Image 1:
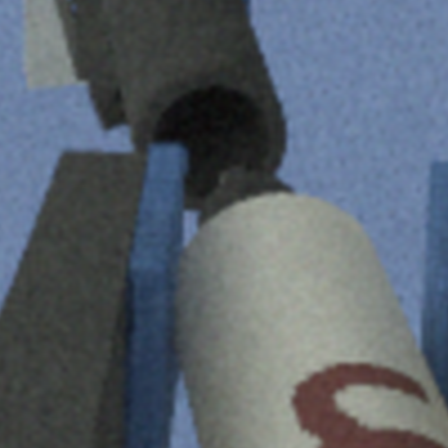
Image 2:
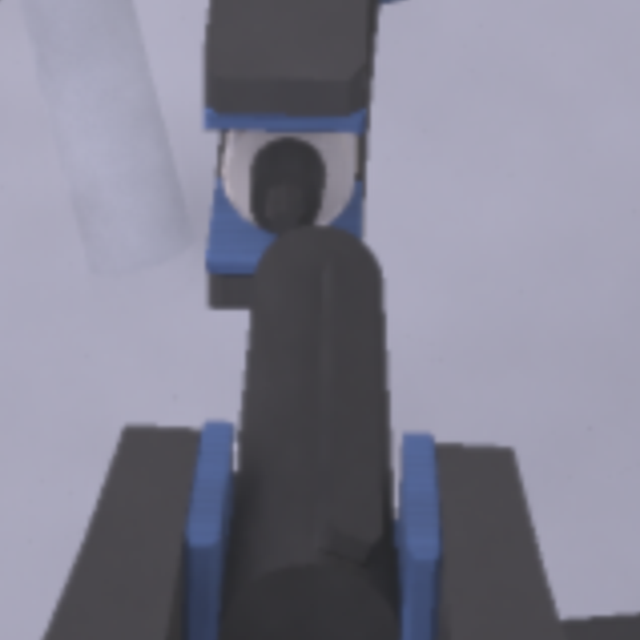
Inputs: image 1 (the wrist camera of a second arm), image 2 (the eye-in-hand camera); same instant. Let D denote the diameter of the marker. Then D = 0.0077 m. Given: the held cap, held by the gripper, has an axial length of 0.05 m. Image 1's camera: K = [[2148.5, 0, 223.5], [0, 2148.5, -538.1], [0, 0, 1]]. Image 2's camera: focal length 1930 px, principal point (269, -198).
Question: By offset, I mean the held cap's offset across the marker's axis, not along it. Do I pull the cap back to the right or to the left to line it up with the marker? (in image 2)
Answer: left
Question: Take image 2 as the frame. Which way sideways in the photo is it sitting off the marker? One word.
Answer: right
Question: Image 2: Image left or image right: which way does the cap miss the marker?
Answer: Image right
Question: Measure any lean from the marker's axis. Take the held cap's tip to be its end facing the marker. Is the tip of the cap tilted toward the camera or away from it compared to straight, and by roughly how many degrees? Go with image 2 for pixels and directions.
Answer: Toward the camera, 2°
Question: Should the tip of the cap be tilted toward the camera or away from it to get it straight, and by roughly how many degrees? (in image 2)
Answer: Away from the camera, 2°
